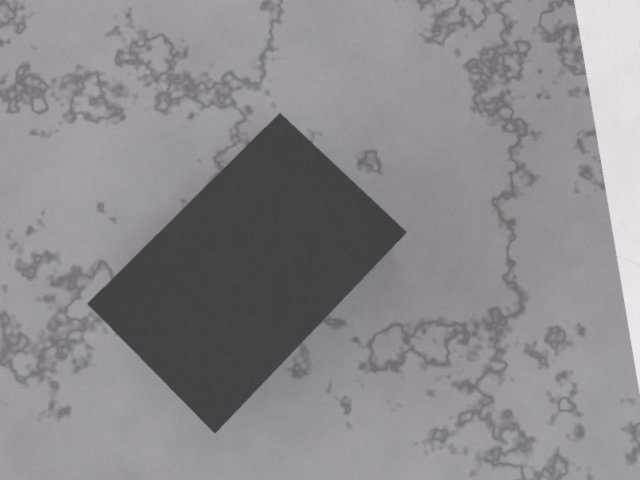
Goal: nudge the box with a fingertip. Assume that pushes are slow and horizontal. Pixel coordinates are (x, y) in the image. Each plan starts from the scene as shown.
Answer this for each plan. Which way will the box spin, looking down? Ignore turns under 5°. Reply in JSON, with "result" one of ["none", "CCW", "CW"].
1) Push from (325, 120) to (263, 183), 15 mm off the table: {"result": "CCW"}
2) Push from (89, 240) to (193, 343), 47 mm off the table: {"result": "CCW"}
